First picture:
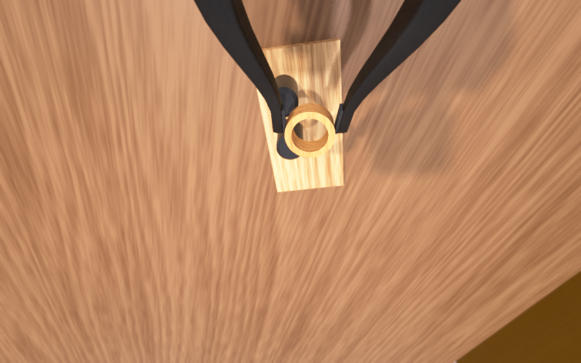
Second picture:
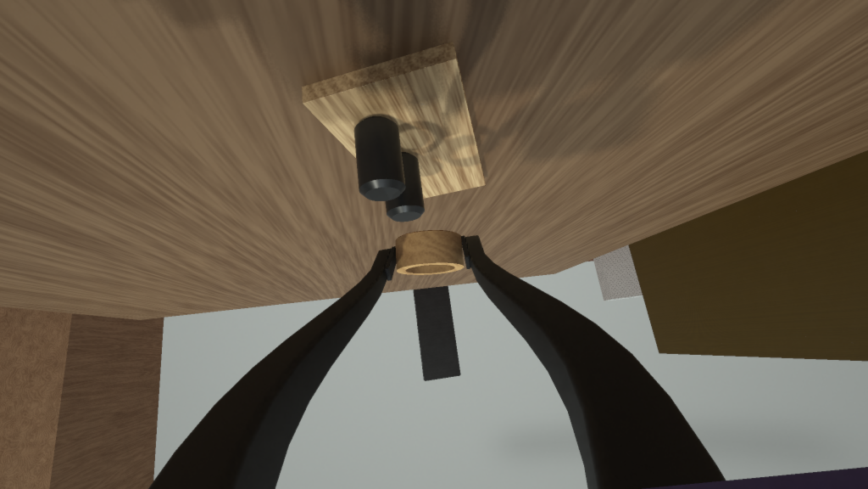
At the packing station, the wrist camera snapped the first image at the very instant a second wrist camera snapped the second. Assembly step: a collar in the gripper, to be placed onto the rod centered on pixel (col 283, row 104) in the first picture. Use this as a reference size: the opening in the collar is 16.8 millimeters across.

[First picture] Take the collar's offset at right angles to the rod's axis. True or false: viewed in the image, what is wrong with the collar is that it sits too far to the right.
True

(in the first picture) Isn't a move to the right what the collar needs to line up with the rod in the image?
No

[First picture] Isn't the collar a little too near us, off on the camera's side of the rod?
No

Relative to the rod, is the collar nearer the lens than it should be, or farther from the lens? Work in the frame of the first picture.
Farther

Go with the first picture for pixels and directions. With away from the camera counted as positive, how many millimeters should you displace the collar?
-4.9 mm

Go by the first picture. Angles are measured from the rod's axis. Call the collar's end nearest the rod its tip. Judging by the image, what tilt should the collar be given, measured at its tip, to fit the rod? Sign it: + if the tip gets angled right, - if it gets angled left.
-4°

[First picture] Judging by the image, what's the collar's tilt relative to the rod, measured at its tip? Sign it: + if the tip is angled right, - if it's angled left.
4°

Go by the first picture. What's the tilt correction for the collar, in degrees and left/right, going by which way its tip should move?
4° left
